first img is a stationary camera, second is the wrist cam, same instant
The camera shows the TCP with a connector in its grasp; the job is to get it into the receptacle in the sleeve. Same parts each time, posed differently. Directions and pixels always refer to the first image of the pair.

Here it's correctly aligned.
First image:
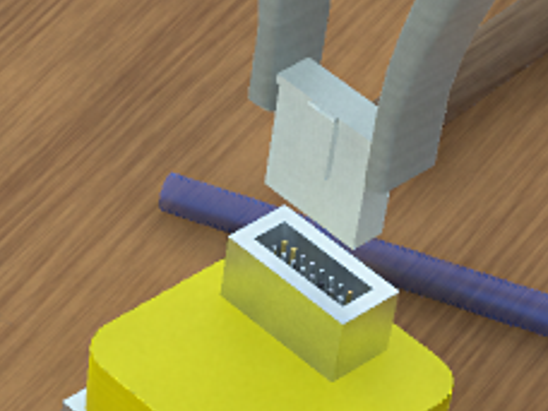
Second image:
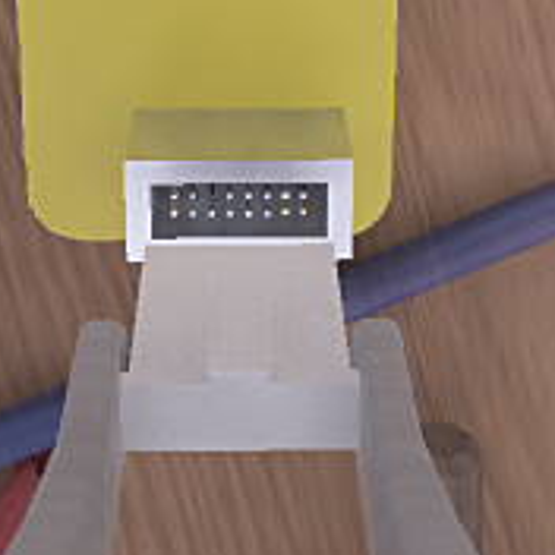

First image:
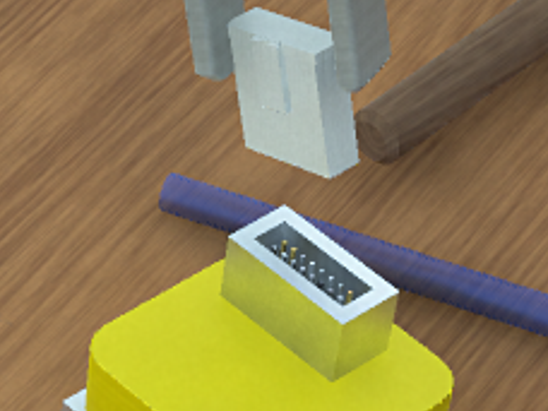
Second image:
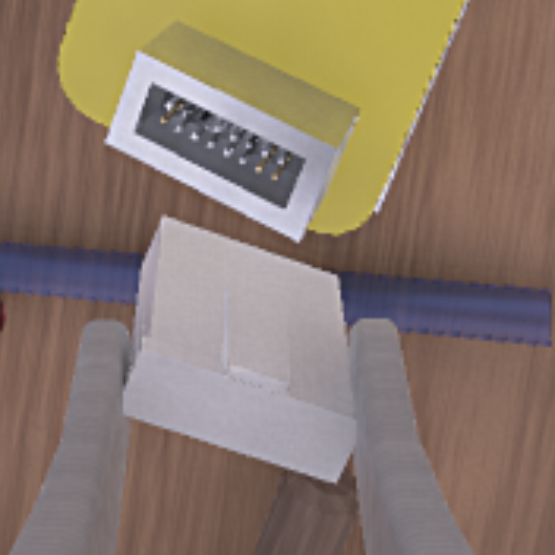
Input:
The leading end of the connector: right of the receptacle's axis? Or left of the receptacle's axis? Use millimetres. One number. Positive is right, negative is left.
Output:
-5.4
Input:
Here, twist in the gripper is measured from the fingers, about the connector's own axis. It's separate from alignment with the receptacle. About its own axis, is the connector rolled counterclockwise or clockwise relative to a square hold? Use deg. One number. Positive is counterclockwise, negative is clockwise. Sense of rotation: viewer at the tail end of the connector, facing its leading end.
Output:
-22
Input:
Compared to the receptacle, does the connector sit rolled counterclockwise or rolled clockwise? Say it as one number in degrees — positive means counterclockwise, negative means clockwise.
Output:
-2
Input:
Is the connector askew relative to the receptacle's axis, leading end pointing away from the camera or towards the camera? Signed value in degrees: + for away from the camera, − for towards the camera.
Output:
-11

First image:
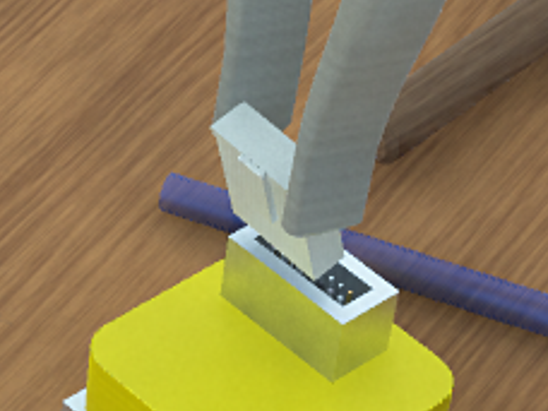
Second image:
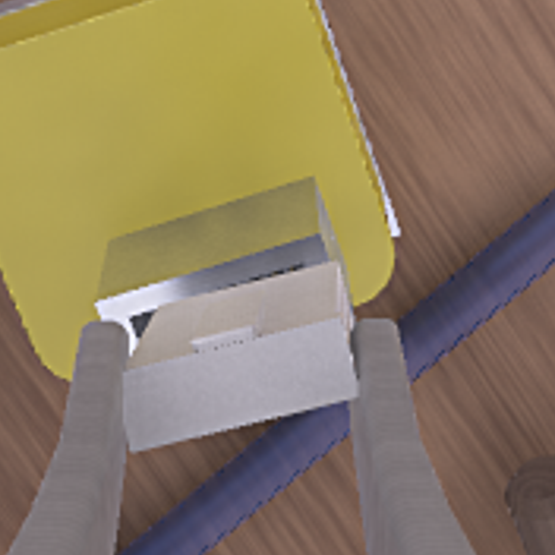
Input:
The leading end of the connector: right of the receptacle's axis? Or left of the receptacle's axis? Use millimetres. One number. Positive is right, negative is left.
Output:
-5.4
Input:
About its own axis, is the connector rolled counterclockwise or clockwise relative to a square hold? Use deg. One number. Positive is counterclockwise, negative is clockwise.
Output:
14
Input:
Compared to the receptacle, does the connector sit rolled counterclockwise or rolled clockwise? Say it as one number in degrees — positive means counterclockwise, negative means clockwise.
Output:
-3
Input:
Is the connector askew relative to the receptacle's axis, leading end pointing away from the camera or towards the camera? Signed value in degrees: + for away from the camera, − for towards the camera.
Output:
14

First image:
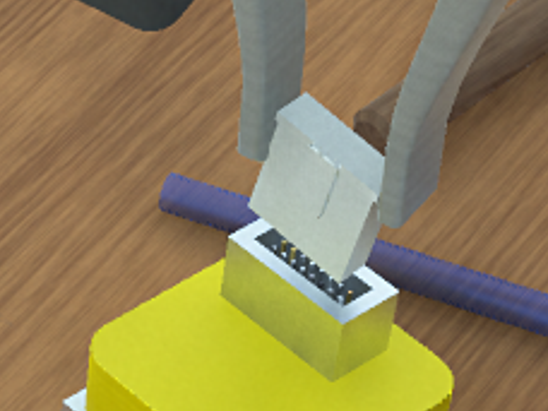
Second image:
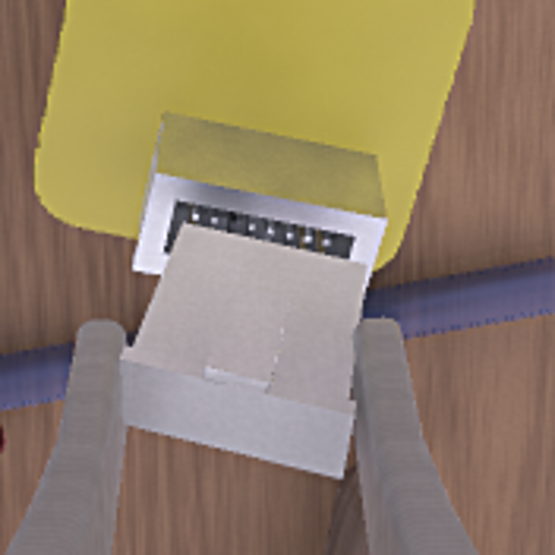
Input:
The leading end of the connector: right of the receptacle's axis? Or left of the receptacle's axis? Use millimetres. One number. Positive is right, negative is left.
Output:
-2.2
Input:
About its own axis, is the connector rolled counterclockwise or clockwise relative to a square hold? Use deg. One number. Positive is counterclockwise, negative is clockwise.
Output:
-8
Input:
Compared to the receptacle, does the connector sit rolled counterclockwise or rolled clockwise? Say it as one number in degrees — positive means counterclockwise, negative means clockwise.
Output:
6
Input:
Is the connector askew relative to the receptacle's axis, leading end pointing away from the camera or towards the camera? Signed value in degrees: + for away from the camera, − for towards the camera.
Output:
6
